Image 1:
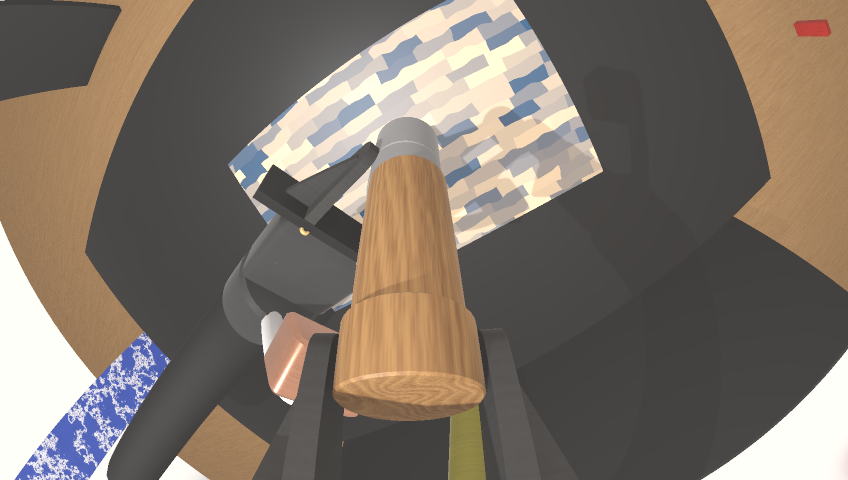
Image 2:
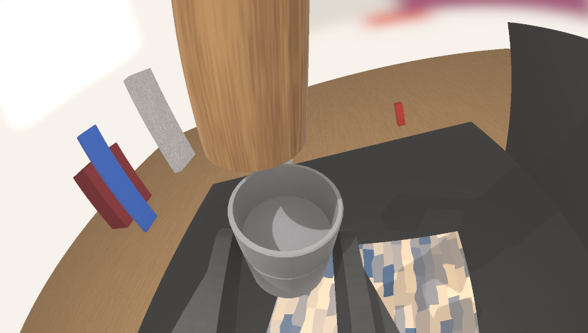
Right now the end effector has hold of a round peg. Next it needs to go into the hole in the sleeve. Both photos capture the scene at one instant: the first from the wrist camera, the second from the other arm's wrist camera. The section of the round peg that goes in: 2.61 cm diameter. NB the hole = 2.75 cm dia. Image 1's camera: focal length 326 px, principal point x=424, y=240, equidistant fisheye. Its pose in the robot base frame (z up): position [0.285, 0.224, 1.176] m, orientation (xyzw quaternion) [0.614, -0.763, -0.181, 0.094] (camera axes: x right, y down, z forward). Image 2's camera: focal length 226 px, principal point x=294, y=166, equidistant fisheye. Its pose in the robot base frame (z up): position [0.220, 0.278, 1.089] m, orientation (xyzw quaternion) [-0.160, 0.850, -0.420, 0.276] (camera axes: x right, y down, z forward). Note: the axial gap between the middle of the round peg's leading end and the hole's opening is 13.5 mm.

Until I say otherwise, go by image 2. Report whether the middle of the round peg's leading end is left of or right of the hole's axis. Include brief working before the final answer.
Tip at x=254, y=136, hole at x=285, y=202
Gap along the axis ≈ 13.5 mm
Pushed straight in, it lands at x=259, y=174
Its miss has a component of 22.4 px left
Scale that way ≈ 3.66 px/mm
Offset = 22.4 / 3.66 = 6.1 mm
Final answer: Left
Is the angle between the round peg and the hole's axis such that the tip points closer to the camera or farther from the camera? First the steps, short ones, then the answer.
If it were straight, the round peg would be seen about 55° from end-on
It's seen about 57° from end-on
Its back end leans 57 - 55 = 2° farther from the camera, so its tip points closer to the camera
Final answer: Closer
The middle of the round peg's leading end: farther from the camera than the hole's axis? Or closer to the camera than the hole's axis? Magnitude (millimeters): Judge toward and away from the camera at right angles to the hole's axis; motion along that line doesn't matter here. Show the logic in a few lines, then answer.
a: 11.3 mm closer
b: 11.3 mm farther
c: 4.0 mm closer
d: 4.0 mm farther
Image 2: tip at x=254, y=136, hole at x=285, y=202
Image 1: tip at x=407, y=189, hole at x=404, y=194
Let g be the gap along the axis, d the offset away from image 2's camera, and s the offset to the right in image 2
s ≈ -6.1 mm
In image 2 it looks 16.7 mm out along the axis: 0.61 g + 0.79 d + 0.07 s = 16.7
In image 1 it looks -2.0 mm out along the axis: 0.61 g - 0.67 d + 0.43 s = -2.0
Solving: g = 13.4 mm, d = 11.3 mm
Final answer: b
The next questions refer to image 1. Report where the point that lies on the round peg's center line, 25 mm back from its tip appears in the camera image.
x=407, y=240
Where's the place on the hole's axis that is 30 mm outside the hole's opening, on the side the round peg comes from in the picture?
x=402, y=251
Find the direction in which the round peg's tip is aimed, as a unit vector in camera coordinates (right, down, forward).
[-0.04, -0.69, 0.72]
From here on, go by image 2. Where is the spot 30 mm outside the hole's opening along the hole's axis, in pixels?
x=280, y=93
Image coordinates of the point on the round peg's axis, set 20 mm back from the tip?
x=245, y=57
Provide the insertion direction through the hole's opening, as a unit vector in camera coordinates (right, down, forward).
[0.00, 0.72, 0.69]
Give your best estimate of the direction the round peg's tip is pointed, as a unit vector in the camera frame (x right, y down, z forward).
[0.00, 0.75, 0.66]
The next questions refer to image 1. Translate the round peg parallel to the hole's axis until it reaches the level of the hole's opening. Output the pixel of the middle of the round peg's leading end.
x=408, y=167
